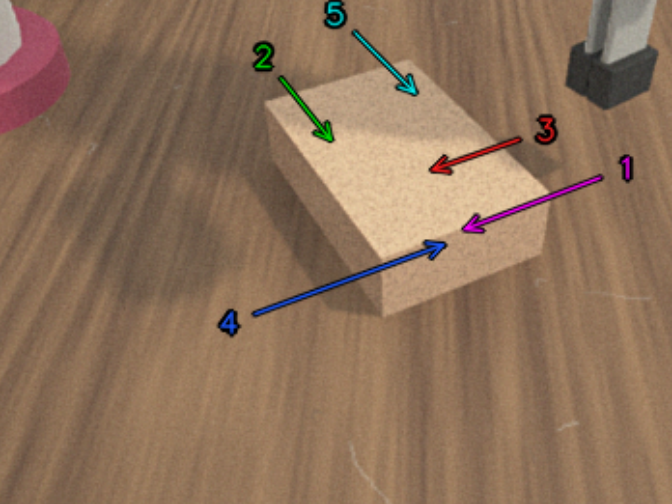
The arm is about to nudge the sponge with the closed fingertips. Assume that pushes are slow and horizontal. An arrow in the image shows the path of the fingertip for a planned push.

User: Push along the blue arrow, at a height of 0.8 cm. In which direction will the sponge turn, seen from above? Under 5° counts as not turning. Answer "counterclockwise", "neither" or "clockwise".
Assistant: counterclockwise
